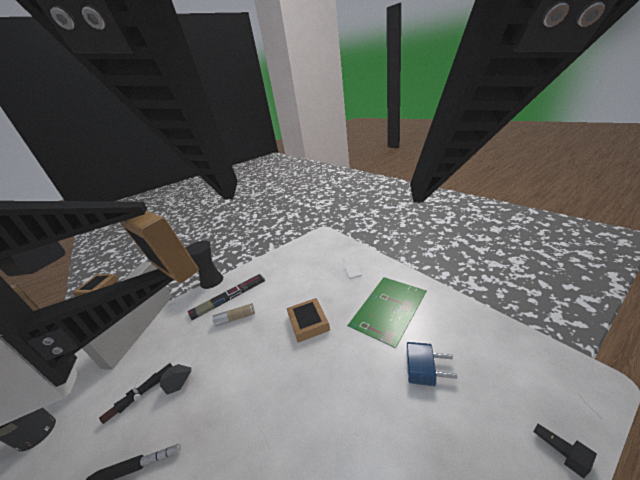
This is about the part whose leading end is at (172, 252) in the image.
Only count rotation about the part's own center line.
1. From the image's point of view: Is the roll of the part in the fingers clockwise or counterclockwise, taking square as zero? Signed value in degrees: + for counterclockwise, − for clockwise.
6
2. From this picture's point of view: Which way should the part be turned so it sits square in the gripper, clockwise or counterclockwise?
clockwise
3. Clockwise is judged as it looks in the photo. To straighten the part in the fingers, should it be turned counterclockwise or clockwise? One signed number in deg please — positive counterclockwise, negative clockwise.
-6
